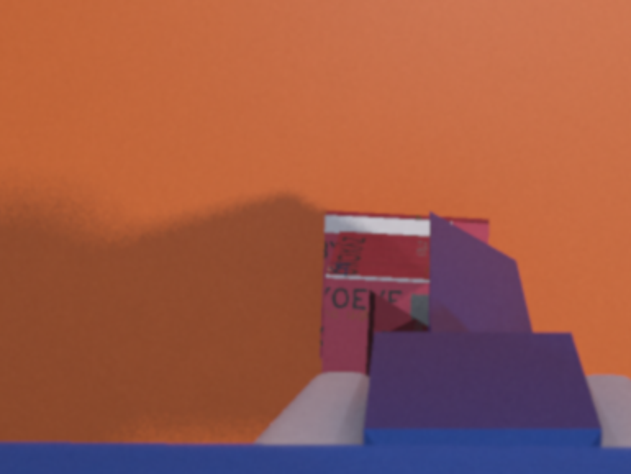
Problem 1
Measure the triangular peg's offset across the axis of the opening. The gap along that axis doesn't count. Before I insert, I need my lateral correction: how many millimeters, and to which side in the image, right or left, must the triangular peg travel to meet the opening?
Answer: 6.5 mm, left
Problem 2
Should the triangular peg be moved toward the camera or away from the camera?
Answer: away from the camera
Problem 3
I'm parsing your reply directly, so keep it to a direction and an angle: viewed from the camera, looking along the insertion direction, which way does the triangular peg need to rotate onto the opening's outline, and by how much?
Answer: clockwise 3°
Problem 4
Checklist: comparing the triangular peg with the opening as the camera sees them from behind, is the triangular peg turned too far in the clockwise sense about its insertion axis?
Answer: No
